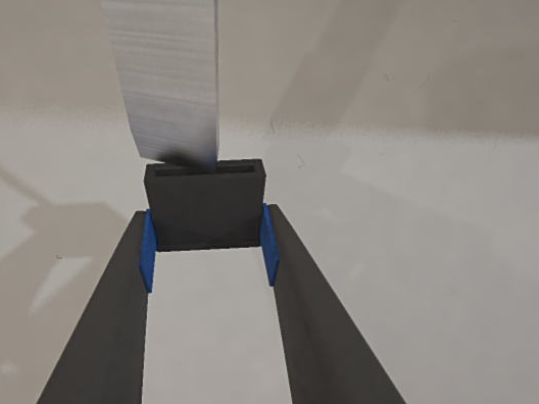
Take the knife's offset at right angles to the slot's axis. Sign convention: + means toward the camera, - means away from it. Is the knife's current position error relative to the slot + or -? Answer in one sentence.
The error is -.
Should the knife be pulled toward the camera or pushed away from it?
pulled
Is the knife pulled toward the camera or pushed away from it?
pushed
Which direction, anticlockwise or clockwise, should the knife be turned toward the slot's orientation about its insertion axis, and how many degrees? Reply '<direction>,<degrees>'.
anticlockwise,26
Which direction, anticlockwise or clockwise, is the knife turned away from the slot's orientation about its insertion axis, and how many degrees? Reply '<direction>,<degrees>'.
clockwise,26
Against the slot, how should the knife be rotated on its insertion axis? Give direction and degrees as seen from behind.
Anticlockwise 26°
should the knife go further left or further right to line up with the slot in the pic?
further right
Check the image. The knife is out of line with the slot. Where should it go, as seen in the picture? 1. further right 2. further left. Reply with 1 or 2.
1
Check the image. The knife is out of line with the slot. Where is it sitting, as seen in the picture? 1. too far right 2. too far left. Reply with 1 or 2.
2
